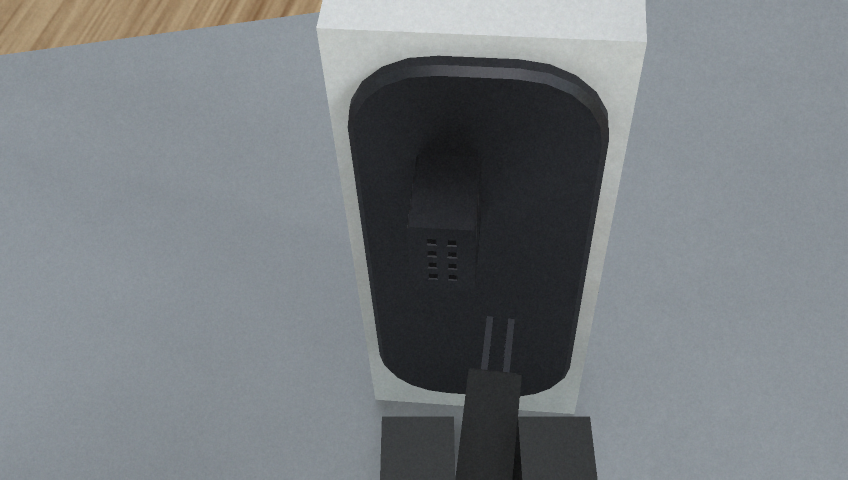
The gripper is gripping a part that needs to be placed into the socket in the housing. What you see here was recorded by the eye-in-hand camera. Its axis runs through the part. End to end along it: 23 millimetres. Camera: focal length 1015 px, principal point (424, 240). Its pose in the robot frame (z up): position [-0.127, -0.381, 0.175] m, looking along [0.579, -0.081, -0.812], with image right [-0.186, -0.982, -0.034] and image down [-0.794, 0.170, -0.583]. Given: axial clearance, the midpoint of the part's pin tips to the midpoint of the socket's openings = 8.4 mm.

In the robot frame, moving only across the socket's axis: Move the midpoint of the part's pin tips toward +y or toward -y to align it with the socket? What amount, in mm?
7.3 mm +y
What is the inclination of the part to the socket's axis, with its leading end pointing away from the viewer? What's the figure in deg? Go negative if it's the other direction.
-5
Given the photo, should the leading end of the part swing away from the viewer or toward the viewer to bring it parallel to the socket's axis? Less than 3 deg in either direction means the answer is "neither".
Away
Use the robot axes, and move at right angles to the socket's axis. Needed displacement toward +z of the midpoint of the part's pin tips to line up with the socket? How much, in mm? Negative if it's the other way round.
2.6
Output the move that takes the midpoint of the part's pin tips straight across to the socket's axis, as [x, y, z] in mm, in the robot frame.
[2.1, 7.3, 2.6]
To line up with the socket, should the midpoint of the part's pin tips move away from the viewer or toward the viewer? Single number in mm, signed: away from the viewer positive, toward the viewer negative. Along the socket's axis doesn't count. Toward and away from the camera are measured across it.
-2.3
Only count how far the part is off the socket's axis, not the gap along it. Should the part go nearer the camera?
Yes
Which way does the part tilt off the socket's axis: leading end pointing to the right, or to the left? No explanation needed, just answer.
Right
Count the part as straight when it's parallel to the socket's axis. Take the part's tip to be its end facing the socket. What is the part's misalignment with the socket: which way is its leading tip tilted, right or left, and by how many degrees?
Right, 2 degrees
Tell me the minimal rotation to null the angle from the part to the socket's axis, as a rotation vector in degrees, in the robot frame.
[1, 4, 2]
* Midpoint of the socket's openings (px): (442, 260)
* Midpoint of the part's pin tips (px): (499, 333)
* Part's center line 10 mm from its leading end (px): (490, 409)
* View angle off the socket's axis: 56 deg
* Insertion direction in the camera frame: [0.10, -0.81, 0.58]
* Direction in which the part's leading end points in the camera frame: [0.13, -0.85, 0.51]
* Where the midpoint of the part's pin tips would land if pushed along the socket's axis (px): (502, 275)
